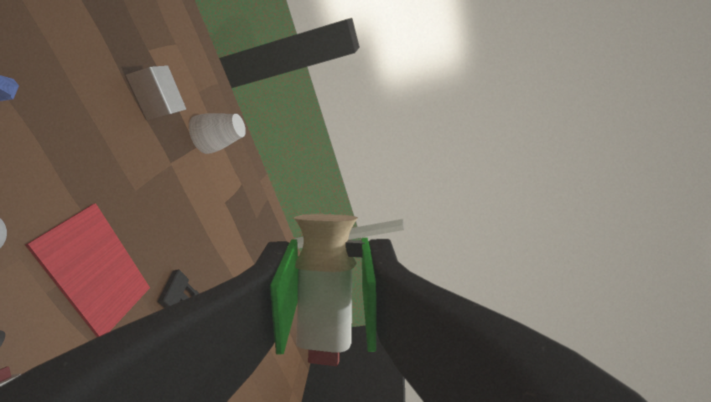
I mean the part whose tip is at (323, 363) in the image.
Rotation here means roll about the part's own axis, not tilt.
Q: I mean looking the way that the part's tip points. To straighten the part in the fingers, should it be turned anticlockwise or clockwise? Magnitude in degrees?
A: 11° anticlockwise
